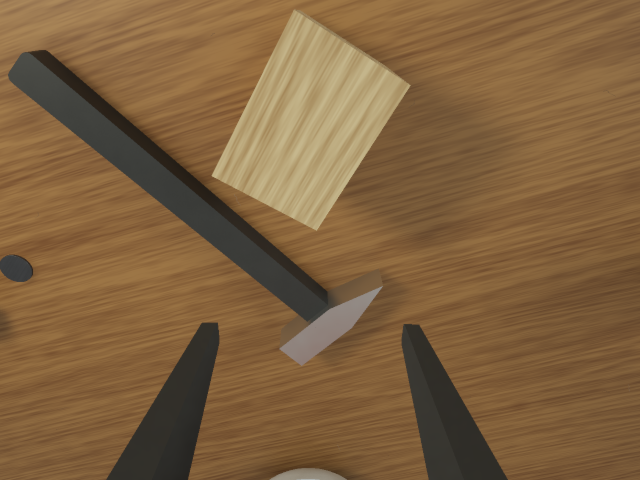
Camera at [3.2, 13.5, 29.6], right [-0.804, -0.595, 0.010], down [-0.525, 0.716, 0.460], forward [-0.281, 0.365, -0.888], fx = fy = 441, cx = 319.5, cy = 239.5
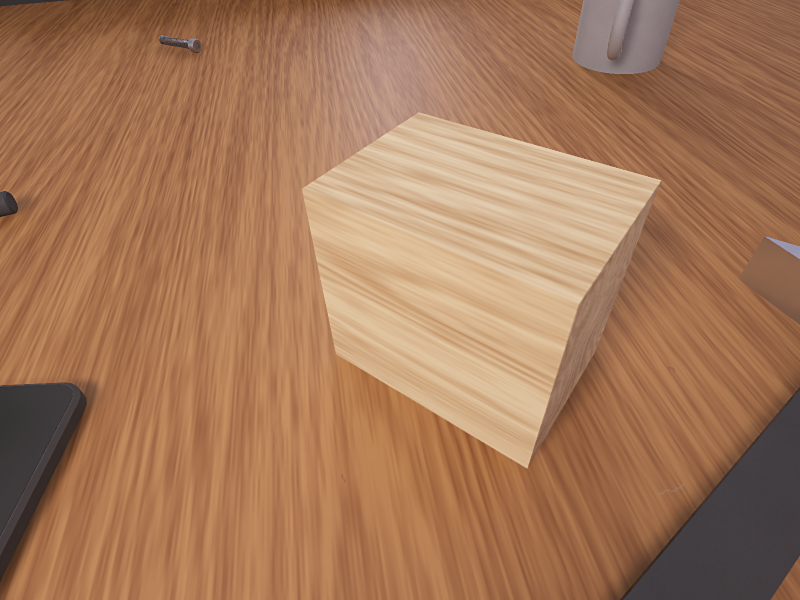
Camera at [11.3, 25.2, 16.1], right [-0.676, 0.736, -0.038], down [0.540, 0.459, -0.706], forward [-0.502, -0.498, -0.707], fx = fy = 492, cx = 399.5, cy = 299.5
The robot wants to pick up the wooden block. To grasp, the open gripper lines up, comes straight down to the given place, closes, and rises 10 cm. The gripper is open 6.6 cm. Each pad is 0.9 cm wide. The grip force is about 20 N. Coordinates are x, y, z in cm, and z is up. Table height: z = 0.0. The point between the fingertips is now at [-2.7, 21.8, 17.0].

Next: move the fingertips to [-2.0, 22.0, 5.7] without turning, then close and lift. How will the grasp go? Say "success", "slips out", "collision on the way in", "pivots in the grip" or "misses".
slips out
